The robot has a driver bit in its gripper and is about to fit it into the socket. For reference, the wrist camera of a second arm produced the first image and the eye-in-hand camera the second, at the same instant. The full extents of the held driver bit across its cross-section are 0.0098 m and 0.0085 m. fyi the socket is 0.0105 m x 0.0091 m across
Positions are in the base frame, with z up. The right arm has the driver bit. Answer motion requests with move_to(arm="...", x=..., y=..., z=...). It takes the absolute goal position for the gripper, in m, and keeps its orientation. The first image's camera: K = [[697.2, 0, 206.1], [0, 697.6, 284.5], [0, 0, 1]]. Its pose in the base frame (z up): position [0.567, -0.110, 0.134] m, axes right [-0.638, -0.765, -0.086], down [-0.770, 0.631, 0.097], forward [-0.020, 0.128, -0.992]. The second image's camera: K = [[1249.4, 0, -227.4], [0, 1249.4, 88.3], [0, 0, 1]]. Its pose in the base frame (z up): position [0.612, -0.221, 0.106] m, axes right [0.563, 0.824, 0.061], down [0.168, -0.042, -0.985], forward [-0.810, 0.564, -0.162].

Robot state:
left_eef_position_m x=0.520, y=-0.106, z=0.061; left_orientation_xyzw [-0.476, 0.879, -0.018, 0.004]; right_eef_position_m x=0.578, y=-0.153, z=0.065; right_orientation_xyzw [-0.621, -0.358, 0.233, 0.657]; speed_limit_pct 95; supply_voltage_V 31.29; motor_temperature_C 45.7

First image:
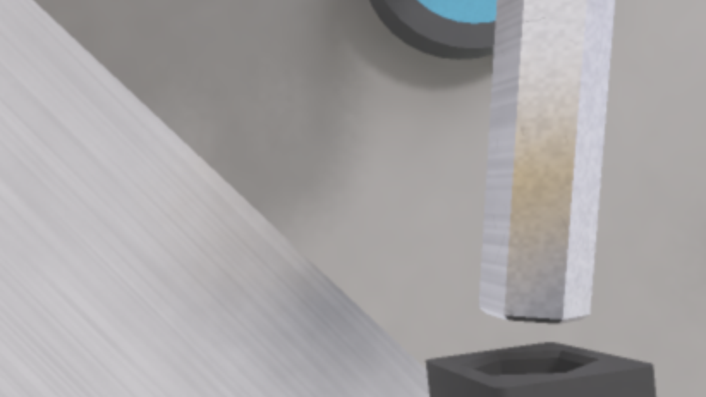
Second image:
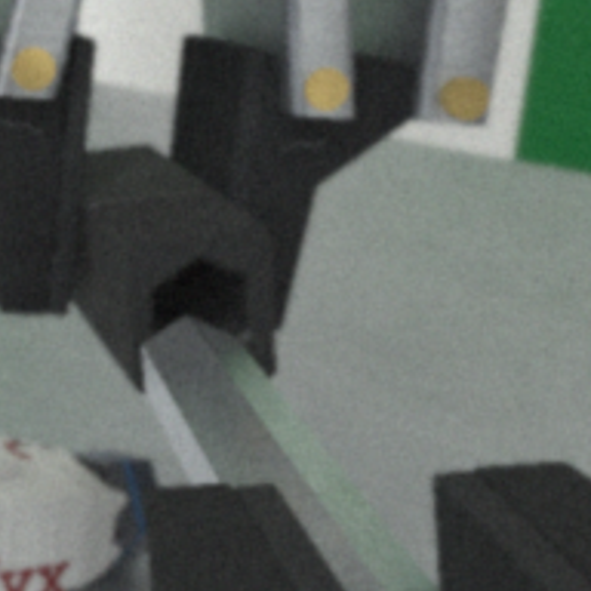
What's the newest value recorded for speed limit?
95%
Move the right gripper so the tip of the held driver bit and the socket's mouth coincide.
move_to(arm="right", x=0.576, y=-0.149, z=0.069)
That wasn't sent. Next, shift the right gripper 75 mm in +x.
move_to(arm="right", x=0.653, y=-0.153, z=0.065)
